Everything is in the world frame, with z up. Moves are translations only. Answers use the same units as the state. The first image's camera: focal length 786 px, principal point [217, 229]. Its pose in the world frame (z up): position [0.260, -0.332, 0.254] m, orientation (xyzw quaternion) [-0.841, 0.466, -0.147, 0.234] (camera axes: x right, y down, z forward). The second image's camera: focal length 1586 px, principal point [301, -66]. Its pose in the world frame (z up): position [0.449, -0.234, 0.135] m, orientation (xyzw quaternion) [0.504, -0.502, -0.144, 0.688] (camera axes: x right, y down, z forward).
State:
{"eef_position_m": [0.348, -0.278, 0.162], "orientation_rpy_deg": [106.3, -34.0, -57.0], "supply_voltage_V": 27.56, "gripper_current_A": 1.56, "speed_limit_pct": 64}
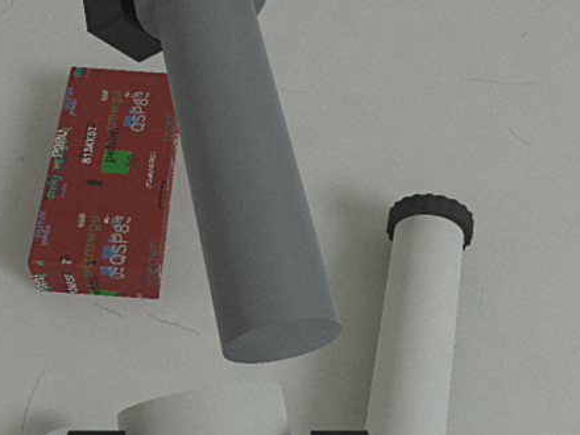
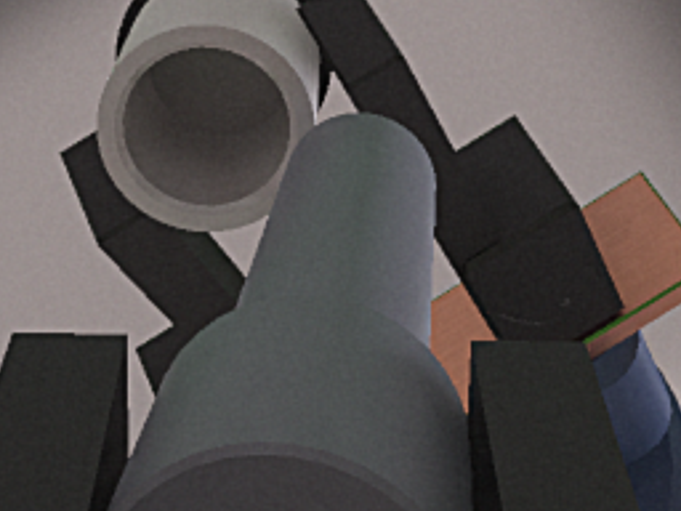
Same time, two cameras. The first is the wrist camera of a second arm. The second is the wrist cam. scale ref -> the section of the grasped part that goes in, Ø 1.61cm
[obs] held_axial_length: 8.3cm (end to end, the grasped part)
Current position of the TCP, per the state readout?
[0.348, -0.278, 0.162]
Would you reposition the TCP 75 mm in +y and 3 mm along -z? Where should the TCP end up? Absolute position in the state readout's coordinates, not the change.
[0.348, -0.203, 0.159]
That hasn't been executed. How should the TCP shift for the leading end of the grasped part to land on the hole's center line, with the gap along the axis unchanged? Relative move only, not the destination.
[-0.006, 0.010, -0.013]
